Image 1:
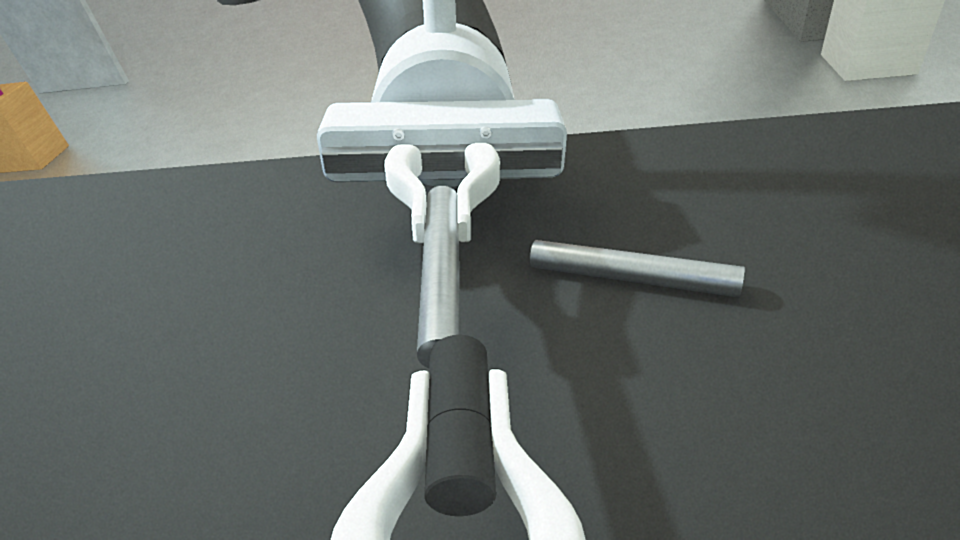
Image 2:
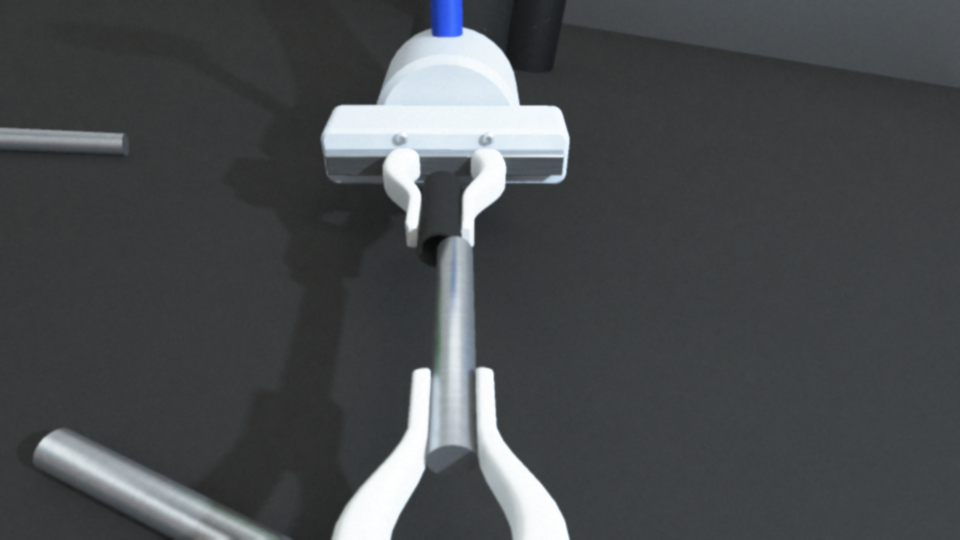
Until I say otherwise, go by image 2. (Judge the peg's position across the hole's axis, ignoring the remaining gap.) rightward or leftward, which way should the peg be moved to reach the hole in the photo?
leftward
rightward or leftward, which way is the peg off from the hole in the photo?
rightward
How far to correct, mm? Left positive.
5.0 mm
